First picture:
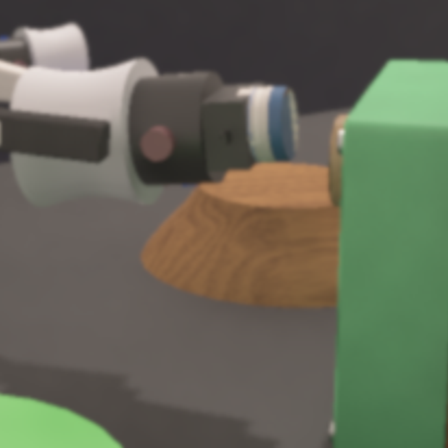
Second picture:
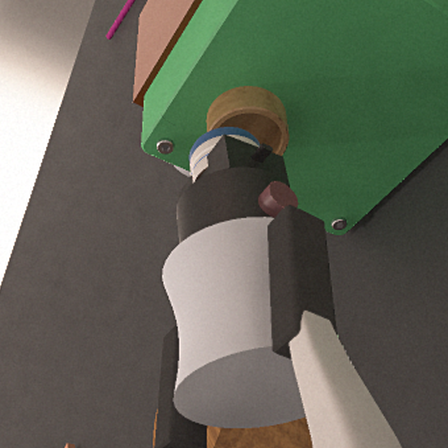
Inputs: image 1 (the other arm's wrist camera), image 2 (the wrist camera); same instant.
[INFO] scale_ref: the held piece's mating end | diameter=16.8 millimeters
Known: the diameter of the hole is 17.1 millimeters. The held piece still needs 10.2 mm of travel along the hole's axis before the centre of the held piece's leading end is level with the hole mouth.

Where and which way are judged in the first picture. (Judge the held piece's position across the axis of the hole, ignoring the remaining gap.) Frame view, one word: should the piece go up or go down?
down
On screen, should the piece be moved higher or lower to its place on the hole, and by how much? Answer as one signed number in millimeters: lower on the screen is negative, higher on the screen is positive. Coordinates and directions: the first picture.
-7.4 mm
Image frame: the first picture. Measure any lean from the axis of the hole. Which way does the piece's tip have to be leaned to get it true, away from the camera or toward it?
Away
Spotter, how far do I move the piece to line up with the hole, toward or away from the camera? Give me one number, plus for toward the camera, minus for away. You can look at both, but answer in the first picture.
-3.1 mm
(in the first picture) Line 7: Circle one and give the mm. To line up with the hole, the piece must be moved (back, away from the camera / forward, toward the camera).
Back, away from the camera, 3.1 mm
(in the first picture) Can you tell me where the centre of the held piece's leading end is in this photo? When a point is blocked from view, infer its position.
[289, 124]
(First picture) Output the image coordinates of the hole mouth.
[335, 160]
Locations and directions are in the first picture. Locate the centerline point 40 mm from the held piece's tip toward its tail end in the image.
[120, 132]
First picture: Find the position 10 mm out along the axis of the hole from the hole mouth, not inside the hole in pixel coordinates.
[290, 157]
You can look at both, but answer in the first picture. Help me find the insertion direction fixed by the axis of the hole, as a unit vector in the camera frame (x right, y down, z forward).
[0.93, 0.06, -0.37]
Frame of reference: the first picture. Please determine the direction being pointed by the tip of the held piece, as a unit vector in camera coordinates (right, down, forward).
[0.91, -0.05, -0.41]
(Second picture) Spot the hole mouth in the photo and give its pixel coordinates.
[248, 141]
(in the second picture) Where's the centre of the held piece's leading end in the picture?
[224, 153]
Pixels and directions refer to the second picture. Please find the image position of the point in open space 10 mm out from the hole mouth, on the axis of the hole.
[250, 169]
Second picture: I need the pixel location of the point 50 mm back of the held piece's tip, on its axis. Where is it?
[256, 340]
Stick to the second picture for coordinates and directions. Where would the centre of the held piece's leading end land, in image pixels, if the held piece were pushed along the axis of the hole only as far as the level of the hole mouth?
[223, 124]
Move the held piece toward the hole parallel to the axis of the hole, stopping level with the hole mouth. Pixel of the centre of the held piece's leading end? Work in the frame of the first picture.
[335, 126]
